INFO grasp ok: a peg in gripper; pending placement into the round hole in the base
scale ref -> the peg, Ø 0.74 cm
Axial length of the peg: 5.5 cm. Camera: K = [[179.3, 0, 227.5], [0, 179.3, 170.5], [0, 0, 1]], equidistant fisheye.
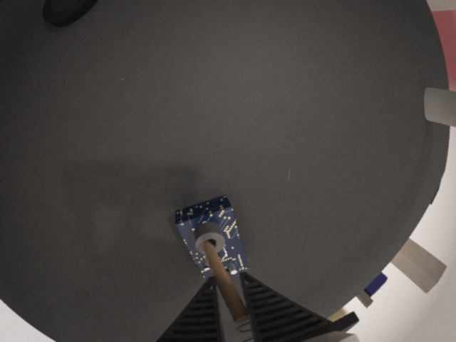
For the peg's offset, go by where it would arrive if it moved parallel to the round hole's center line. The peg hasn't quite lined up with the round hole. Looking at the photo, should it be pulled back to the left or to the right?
It should be pulled back to the right.
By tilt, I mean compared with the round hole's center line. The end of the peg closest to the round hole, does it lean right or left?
It leans left.
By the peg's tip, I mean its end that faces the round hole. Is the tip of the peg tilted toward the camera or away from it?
toward
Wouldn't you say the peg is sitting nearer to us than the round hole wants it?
Yes
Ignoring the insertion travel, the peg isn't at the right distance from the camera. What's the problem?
It's too close to the camera.
